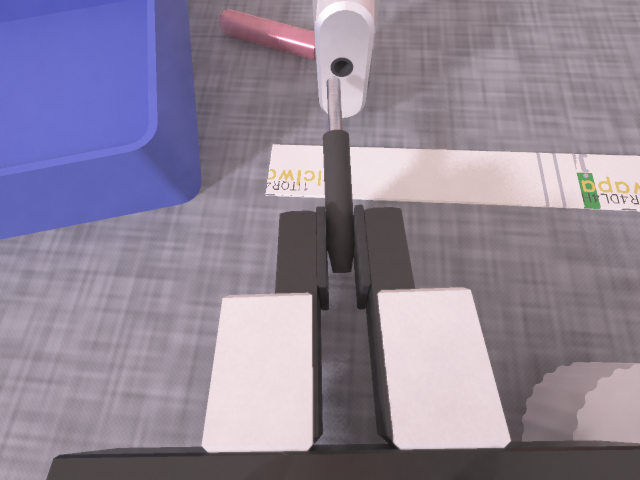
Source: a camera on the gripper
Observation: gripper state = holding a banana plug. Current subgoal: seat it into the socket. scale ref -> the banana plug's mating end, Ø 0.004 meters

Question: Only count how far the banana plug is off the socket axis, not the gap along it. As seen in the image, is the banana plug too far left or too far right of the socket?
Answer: Too far left
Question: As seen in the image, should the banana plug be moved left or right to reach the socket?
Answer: Right
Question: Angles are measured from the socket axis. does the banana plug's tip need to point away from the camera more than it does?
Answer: yes
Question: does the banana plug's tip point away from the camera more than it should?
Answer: no
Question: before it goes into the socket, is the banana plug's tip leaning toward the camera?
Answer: yes
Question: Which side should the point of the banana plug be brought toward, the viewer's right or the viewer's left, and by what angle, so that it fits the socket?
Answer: The viewer's right, 5°
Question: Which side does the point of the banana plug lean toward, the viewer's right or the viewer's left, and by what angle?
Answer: The viewer's left, 5°
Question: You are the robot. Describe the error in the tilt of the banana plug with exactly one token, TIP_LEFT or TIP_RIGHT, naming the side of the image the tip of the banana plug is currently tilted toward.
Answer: TIP_LEFT
